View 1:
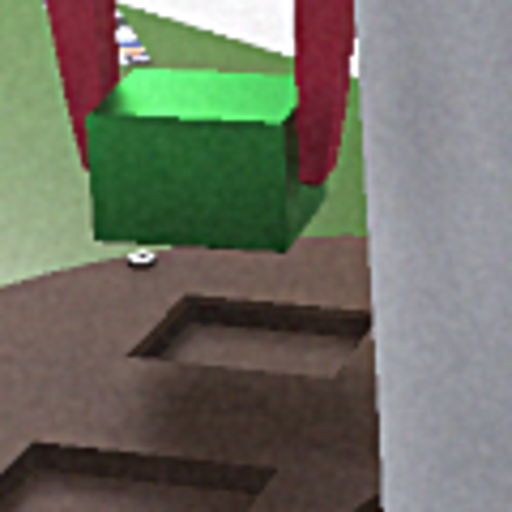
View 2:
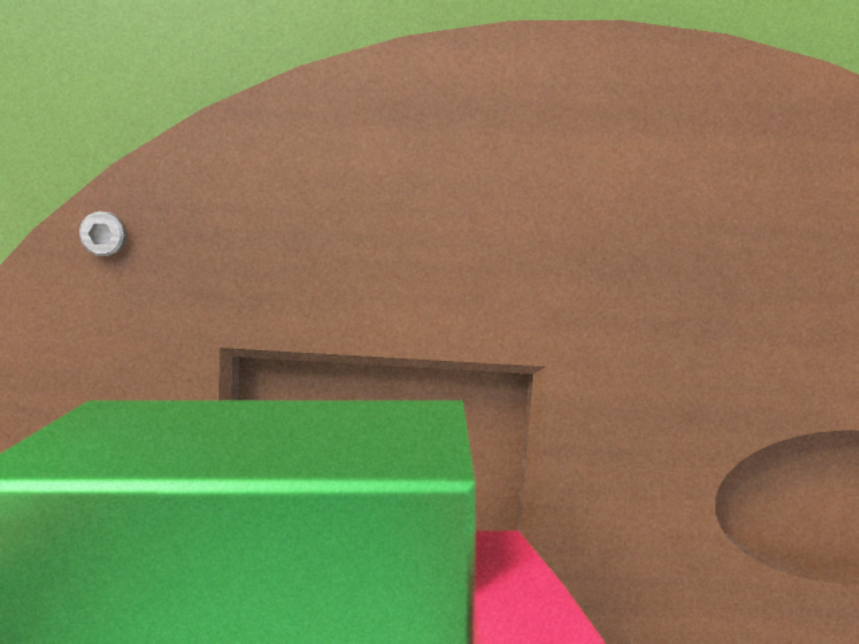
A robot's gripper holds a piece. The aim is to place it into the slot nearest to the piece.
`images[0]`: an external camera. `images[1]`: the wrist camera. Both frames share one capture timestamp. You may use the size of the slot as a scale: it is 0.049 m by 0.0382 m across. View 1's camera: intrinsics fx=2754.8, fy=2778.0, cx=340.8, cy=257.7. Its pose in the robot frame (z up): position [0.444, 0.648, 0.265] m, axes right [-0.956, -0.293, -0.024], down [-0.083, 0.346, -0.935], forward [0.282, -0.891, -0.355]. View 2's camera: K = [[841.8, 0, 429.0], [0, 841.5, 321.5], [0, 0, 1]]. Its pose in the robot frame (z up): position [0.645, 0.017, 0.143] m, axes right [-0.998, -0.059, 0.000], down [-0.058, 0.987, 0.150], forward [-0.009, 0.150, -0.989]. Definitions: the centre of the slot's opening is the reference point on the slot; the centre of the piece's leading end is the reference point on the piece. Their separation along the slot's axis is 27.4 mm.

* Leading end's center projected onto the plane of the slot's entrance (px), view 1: [216, 327]
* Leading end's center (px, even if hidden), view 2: [280, 535]
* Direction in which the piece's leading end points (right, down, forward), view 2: [0.00, -0.15, 0.99]

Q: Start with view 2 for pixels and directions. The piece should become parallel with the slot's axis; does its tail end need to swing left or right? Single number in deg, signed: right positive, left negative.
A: 0

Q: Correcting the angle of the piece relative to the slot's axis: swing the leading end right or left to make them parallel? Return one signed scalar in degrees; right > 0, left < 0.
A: 0
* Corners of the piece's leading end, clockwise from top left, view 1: [142, 191], [322, 202], [286, 253], [97, 241]
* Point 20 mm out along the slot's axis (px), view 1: [254, 256]
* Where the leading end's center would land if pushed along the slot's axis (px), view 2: [309, 468]
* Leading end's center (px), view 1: [211, 221]

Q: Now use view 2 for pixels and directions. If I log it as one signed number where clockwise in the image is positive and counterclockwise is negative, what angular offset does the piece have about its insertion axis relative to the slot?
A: -3°
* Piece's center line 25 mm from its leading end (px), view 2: [237, 634]

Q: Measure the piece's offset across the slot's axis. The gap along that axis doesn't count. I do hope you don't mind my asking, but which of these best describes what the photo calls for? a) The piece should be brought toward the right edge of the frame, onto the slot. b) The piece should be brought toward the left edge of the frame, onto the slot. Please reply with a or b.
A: a

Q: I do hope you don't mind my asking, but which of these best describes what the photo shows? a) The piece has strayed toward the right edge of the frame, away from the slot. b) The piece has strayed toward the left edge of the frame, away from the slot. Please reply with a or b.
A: b
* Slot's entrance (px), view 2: [376, 481]
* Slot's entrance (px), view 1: [257, 334]
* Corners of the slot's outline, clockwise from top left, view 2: [230, 358], [534, 376], [516, 598], [224, 582]
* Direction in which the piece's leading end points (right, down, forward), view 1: [0.03, 0.93, 0.36]
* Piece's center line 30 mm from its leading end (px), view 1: [206, 101]

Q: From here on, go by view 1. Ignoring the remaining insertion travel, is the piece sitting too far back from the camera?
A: Yes.

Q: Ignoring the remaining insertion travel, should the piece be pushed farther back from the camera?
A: No.
